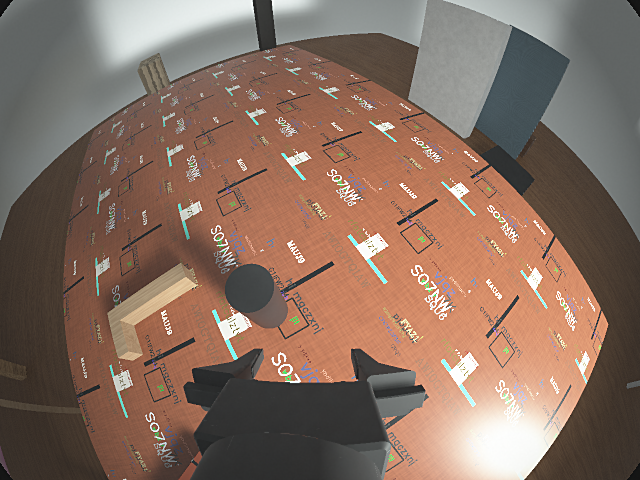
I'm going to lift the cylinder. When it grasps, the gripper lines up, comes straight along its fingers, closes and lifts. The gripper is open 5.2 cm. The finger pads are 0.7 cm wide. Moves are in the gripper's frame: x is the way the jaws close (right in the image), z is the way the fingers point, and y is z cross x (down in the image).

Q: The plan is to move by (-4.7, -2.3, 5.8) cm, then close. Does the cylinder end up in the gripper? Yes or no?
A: Yes

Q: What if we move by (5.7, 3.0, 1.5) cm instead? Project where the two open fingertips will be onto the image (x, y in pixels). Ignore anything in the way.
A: (354, 380) and (424, 371)

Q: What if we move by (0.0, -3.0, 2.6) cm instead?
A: (269, 296) and (347, 295)

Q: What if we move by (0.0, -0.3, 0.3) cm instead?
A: (264, 347) and (350, 347)

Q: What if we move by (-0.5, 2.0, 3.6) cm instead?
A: (270, 355) and (338, 355)

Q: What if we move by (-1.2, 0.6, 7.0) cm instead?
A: (268, 323) and (327, 323)

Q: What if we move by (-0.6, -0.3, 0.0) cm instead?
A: (254, 348) and (341, 349)

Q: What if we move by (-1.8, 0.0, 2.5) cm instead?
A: (246, 336) and (320, 337)

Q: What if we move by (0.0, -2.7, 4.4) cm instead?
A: (274, 294) and (344, 293)
